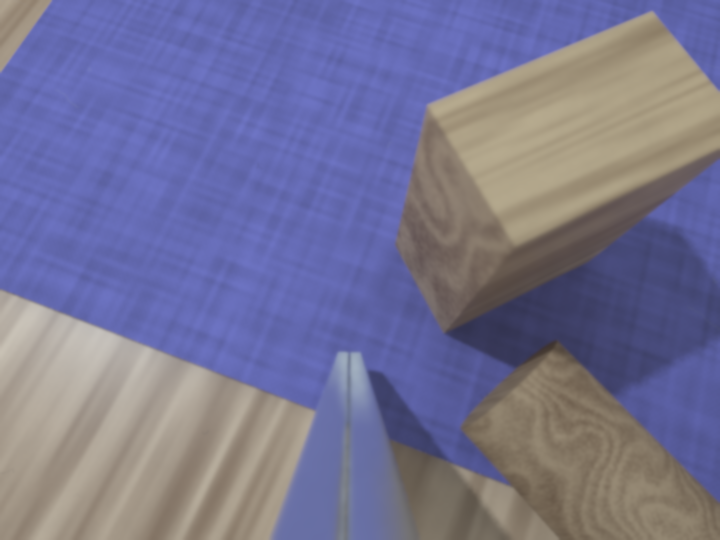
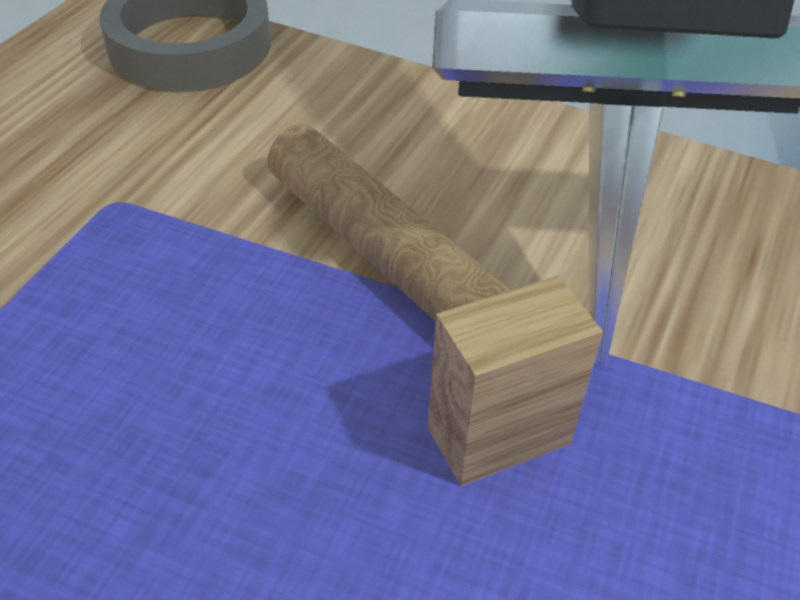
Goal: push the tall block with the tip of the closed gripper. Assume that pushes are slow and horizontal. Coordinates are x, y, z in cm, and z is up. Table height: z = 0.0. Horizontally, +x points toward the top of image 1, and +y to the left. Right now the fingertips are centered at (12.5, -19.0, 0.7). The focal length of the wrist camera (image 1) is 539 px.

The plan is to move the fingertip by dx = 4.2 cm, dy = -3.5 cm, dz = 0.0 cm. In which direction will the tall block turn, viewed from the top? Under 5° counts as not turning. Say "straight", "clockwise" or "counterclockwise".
clockwise

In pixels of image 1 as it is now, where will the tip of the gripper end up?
(470, 224)

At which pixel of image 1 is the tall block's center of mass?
(528, 202)

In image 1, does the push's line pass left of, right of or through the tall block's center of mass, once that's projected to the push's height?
Left of it
